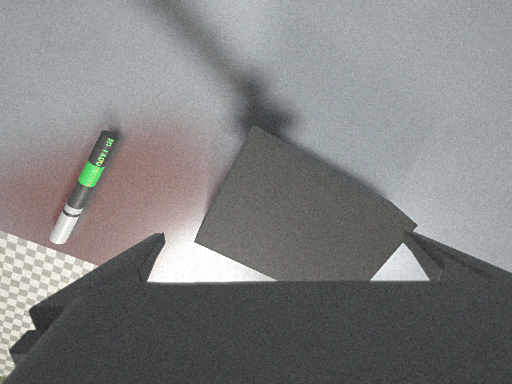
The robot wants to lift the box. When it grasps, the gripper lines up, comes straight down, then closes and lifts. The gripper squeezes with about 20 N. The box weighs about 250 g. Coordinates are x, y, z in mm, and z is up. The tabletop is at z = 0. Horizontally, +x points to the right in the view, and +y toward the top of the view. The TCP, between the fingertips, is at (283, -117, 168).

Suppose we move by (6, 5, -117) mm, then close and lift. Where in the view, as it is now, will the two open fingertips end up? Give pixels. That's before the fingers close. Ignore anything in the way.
(217, 157) and (340, 156)

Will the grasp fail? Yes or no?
Yes

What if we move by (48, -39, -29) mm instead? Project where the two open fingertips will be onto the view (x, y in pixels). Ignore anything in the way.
(273, 269) and (449, 268)

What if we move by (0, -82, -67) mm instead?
(206, 285) and (337, 284)
